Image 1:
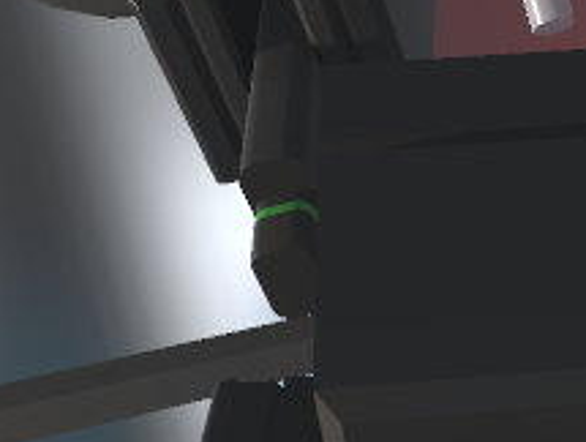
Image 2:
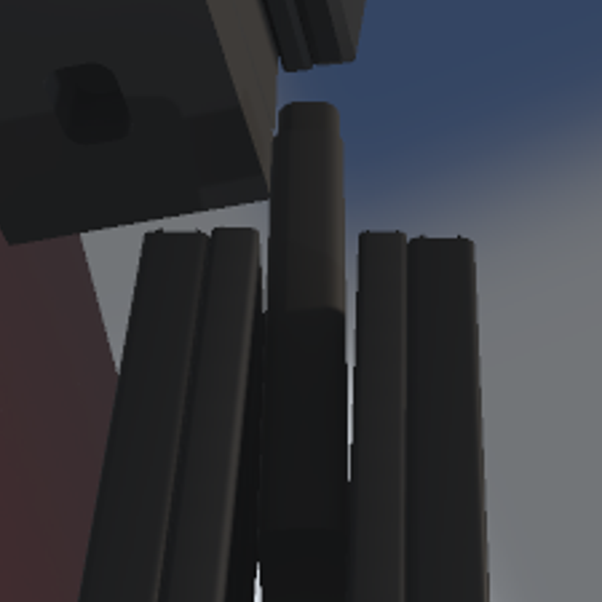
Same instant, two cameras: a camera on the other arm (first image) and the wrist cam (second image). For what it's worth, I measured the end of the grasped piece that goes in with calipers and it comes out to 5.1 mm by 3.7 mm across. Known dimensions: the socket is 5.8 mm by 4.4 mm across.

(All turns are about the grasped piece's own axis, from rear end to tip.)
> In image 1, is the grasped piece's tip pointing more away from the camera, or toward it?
toward
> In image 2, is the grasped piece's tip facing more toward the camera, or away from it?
away
